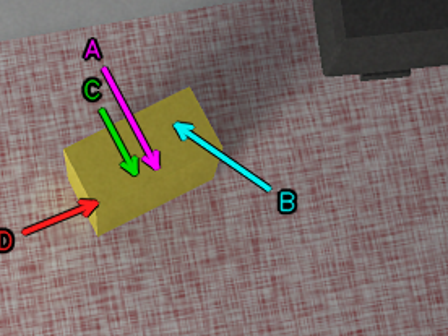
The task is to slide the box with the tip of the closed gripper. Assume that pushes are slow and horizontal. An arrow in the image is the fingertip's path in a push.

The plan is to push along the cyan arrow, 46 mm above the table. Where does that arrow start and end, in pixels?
From (268, 188) to (177, 125)

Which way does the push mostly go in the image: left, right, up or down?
left

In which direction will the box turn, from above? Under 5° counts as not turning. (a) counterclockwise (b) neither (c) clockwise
a
